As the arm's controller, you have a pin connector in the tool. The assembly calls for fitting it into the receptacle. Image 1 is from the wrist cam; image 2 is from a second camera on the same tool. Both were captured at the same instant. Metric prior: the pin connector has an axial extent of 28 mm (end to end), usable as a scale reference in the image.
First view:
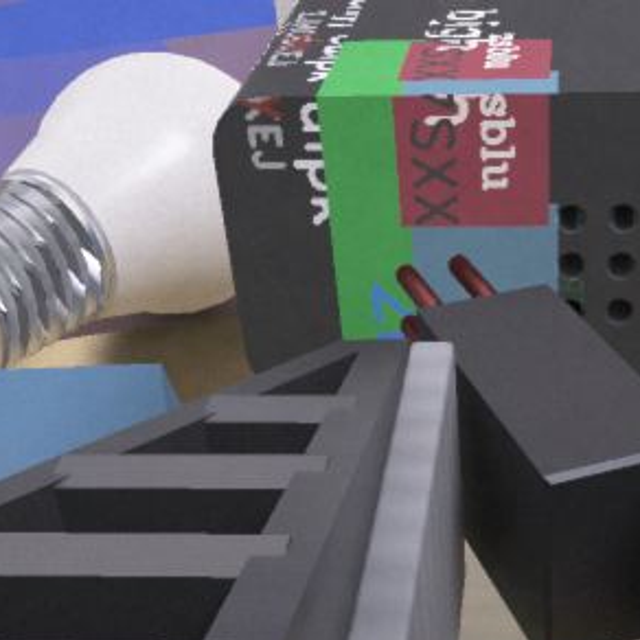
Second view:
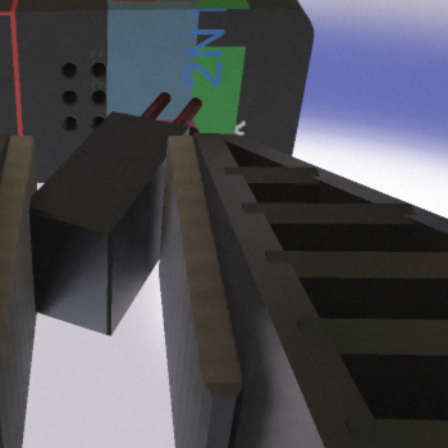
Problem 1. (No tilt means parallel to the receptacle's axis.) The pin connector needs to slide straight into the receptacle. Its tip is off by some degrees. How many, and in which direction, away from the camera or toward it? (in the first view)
3 degrees, away from the camera.
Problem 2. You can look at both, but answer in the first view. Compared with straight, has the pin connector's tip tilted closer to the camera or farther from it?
Farther from the camera.
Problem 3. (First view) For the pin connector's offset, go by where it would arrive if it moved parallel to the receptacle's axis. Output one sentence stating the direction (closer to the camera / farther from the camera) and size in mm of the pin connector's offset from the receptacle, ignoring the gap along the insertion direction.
The pin connector is 1 mm farther from the camera.
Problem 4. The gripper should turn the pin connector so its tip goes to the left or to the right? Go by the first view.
So the tip goes to the right.
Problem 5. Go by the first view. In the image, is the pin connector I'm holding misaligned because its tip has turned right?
No
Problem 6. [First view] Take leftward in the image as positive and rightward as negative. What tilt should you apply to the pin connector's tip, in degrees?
-24°
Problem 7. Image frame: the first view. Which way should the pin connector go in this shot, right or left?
It should go right.
